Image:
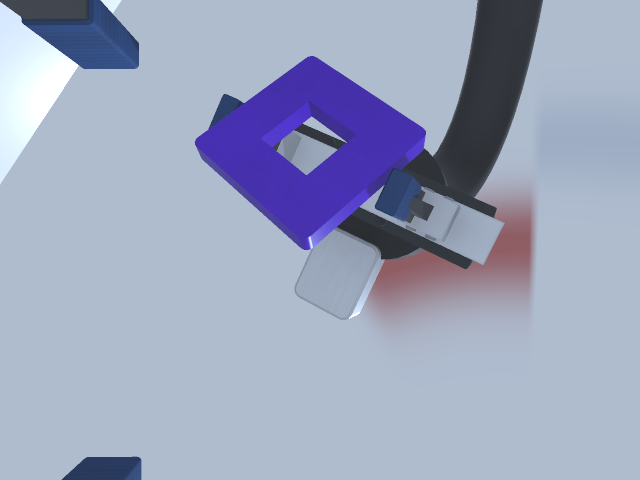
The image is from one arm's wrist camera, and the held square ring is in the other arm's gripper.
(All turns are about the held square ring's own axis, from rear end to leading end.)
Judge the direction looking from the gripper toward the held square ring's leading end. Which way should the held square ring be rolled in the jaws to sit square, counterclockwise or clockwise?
Clockwise
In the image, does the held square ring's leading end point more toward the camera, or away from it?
Toward
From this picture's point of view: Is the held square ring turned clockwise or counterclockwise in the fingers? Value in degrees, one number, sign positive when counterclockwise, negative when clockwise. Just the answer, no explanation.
-15
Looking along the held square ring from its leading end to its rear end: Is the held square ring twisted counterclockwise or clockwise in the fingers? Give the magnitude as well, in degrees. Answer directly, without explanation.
15° clockwise
